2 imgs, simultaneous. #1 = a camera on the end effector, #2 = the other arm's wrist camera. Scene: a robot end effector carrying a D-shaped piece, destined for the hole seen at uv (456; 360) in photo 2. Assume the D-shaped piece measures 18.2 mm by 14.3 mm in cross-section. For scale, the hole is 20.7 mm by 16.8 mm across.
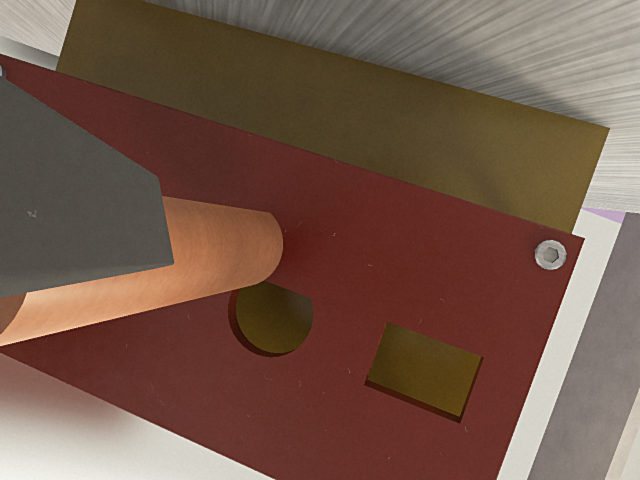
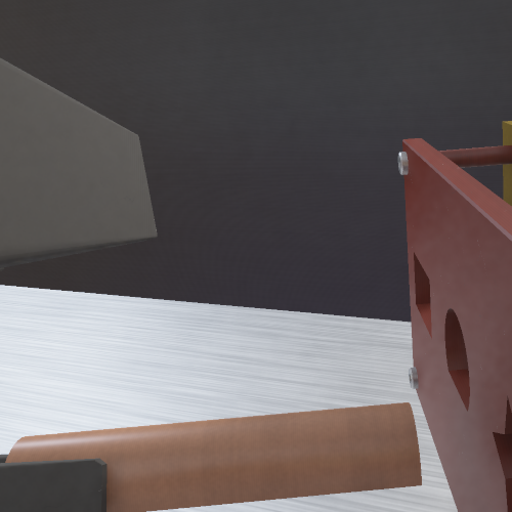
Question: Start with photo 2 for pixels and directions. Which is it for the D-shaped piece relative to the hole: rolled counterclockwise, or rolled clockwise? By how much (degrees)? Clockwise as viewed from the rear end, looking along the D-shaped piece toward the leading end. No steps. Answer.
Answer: Counterclockwise, 30.5°

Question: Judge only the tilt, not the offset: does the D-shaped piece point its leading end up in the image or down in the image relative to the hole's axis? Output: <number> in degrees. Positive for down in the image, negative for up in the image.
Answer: 0.7
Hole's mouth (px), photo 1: (269, 312)
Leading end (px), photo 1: (242, 243)
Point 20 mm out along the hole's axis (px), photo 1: (238, 324)
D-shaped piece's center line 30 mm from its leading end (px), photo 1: (176, 245)
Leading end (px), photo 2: (413, 451)
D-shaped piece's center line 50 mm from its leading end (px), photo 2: (149, 476)
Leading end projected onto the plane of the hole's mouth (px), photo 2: (468, 445)
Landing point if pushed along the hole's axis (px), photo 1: (258, 244)
